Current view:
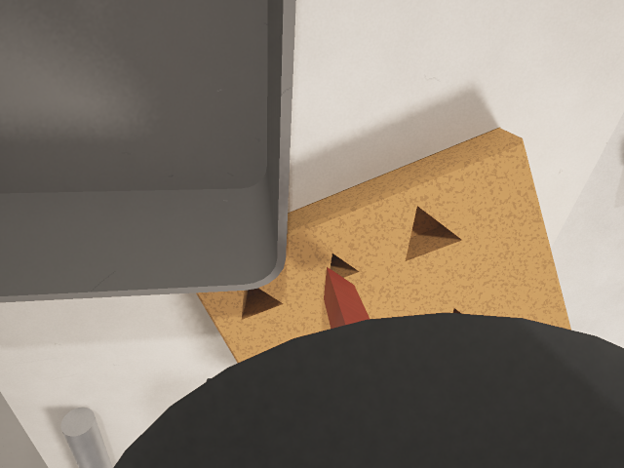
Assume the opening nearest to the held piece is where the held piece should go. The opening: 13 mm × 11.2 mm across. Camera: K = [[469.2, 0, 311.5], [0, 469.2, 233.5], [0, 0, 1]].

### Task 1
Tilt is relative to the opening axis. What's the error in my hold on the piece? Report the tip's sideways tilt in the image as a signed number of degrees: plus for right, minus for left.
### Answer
-5°
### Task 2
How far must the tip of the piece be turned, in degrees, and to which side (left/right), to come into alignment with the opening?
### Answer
5 degrees, right
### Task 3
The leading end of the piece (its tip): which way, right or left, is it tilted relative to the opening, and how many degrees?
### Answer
Left, 5°
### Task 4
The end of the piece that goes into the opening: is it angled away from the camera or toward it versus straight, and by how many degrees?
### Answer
Away from the camera, 10°
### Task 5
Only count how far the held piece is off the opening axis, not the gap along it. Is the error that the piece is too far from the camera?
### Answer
Yes
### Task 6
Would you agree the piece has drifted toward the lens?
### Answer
No
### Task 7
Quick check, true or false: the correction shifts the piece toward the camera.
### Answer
True
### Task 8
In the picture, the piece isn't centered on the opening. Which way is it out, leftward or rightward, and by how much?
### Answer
Leftward, 2 mm
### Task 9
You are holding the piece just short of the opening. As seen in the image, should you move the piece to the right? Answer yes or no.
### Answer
Yes
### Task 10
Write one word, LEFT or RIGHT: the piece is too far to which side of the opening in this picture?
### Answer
LEFT
